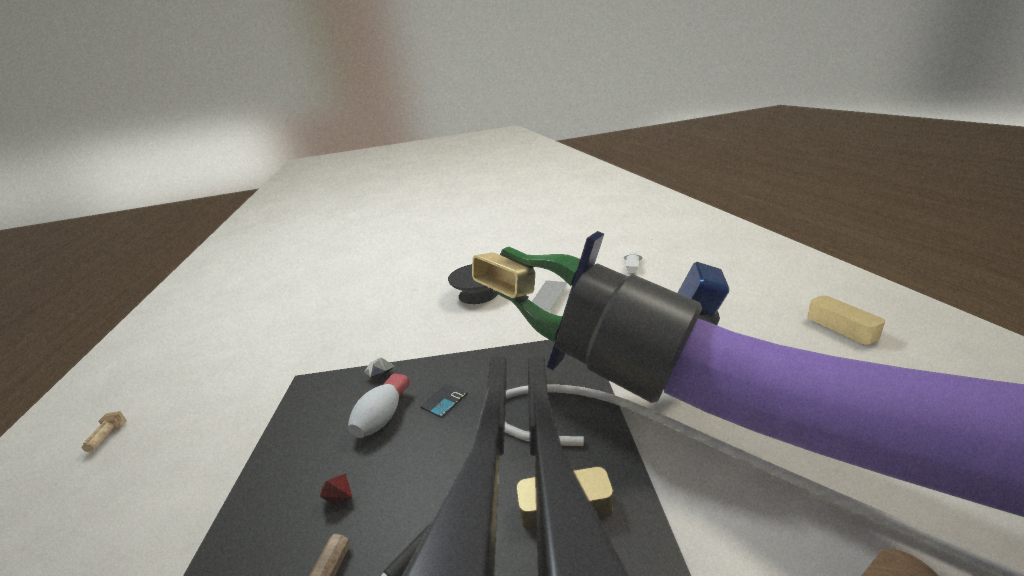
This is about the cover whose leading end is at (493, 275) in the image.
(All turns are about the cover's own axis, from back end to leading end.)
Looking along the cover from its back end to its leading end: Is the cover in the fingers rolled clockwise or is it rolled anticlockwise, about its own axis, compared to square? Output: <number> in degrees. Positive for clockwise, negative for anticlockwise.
13
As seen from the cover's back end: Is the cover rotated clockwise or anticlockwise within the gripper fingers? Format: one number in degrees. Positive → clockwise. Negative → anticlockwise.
13
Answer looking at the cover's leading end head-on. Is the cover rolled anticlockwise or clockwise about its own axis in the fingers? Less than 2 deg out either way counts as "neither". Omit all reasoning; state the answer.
Anticlockwise
